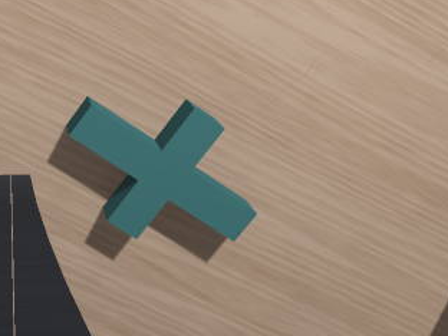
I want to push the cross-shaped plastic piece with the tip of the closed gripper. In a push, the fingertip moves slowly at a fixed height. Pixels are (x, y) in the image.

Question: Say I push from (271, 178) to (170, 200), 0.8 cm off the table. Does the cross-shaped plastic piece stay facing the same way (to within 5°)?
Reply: No
